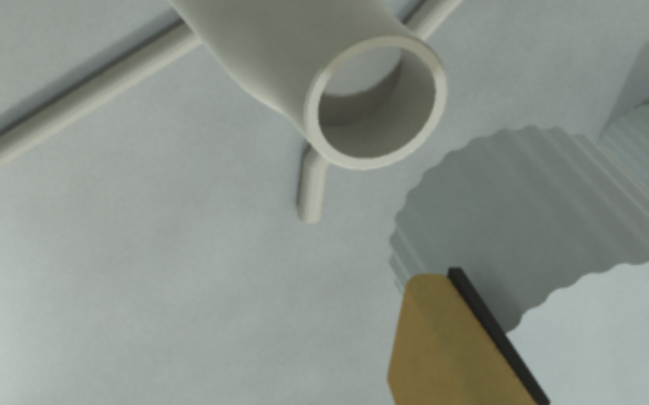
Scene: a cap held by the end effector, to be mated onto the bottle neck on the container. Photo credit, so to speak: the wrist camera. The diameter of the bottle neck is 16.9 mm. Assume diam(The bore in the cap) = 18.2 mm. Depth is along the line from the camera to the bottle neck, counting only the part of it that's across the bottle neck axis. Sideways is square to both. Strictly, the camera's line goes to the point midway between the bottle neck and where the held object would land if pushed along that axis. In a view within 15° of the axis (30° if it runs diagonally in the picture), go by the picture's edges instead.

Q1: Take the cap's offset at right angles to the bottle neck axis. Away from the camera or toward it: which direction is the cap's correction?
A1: Toward the camera.
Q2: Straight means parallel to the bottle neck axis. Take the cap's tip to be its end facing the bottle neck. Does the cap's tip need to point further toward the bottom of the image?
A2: Yes
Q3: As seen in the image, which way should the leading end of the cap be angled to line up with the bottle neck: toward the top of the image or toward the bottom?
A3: bottom
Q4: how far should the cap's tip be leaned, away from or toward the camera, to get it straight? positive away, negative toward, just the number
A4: -5.2°
